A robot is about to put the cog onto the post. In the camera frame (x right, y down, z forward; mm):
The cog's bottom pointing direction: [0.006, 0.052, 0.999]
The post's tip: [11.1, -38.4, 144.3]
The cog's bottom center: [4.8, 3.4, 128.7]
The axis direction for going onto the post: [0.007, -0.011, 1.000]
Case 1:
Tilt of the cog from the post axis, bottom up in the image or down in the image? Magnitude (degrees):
3.6 deg down
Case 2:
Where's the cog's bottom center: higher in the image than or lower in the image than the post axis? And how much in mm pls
41.6 mm lower
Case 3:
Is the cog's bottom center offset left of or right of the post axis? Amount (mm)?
6.2 mm left
